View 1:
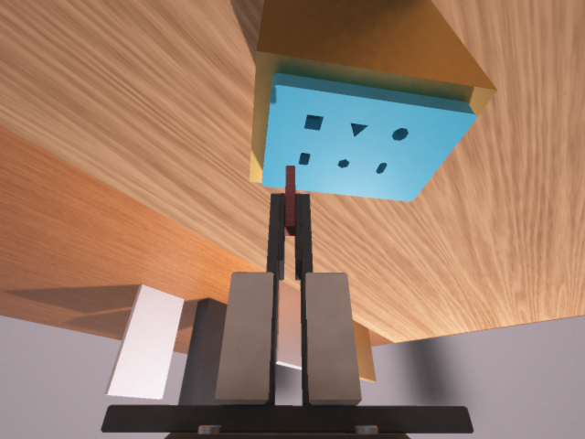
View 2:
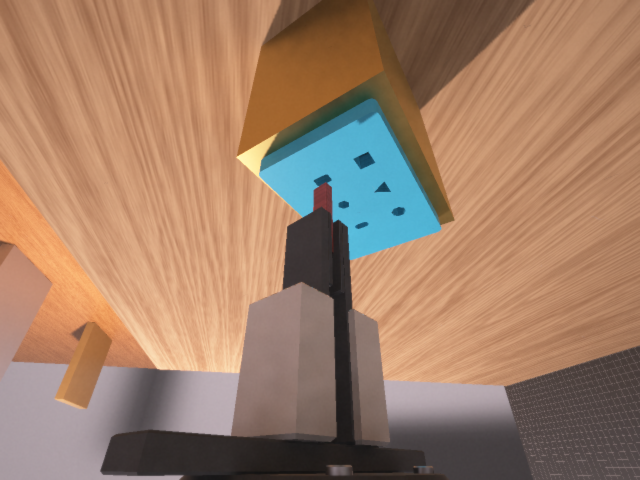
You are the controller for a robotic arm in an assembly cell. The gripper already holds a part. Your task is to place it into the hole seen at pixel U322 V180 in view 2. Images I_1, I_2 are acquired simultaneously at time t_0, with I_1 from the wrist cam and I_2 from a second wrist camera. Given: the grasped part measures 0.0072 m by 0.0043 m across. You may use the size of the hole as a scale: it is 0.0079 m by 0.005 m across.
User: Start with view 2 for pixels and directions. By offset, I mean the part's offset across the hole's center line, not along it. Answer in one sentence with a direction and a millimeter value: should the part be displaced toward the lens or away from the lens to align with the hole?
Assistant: It should be displaced 9 mm away from the lens.
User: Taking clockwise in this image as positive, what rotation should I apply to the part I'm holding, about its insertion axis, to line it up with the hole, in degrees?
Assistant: +8°
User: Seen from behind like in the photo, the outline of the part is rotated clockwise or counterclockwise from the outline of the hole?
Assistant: counterclockwise
